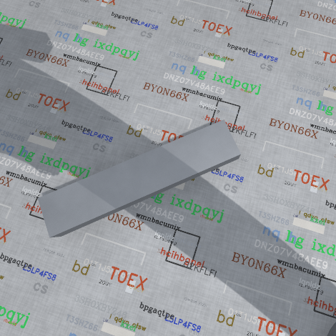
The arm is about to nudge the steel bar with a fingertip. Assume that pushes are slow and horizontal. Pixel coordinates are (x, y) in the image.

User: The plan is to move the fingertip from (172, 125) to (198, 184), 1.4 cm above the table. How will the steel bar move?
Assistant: It slides, and turns clockwise by about 30° (seen from above).
